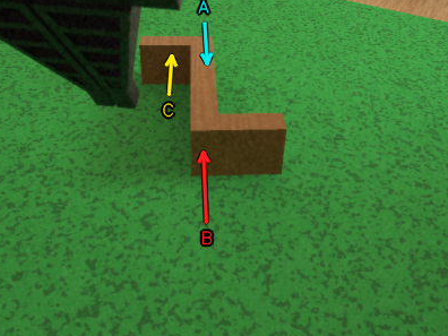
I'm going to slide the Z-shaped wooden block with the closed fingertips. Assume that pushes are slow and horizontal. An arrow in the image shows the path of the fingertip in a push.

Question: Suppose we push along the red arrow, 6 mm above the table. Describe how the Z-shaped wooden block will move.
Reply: It slides along with almost no turn.
